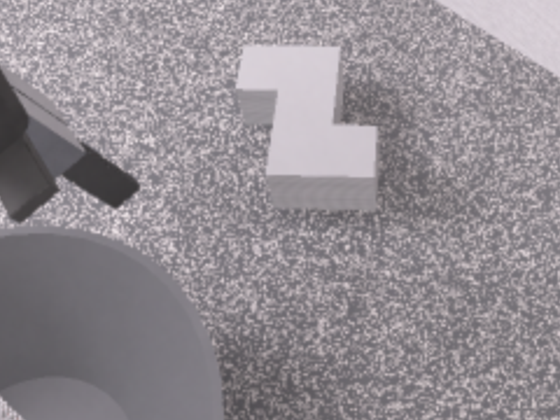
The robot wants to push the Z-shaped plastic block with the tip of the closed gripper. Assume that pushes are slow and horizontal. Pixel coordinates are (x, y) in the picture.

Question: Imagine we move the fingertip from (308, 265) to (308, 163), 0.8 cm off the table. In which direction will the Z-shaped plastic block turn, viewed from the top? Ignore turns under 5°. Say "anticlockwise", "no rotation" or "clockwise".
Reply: no rotation

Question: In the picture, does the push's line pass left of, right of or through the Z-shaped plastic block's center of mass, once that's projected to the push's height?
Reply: Through it

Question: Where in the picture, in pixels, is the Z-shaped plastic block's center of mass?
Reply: (307, 125)

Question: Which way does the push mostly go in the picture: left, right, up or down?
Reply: up
